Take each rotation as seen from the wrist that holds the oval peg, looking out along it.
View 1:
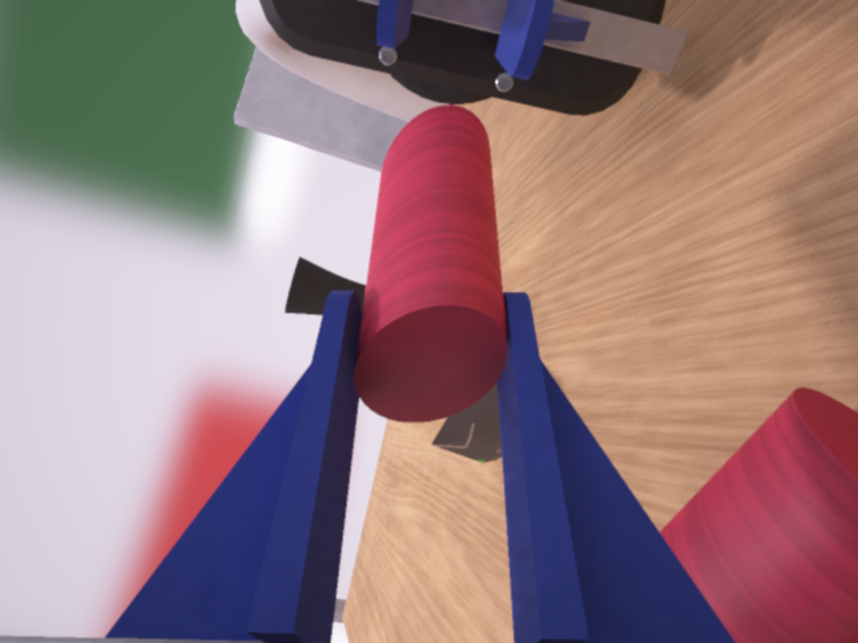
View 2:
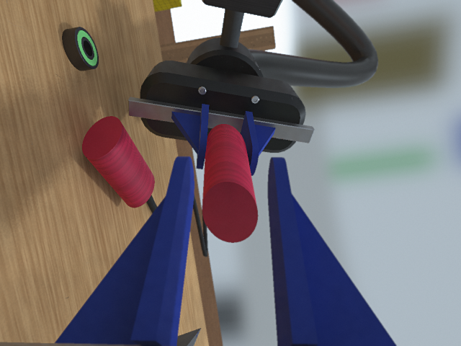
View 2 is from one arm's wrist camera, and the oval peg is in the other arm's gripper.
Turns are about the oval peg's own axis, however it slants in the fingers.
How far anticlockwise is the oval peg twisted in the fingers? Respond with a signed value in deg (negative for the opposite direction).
-20
